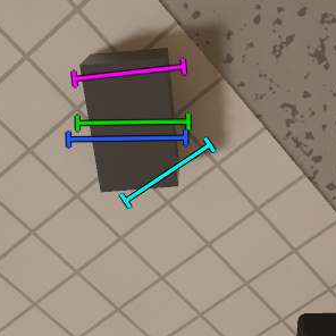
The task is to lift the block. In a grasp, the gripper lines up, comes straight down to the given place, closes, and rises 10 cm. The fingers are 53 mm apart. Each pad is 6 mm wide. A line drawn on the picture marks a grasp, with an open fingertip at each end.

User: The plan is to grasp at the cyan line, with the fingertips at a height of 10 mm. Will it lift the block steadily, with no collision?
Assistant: No
